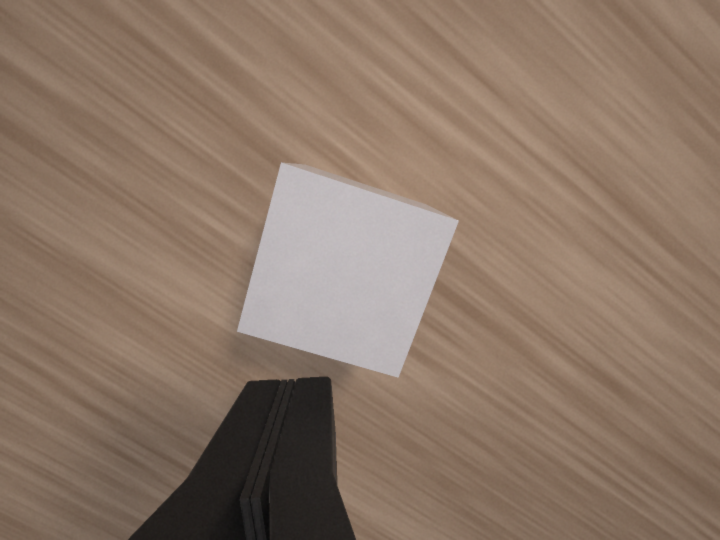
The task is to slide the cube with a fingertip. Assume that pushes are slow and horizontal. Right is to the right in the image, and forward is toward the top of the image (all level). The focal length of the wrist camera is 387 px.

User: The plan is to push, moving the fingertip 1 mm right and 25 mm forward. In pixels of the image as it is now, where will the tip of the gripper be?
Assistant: (291, 305)

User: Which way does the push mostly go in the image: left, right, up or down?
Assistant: up

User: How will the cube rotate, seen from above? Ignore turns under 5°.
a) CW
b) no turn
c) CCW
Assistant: a
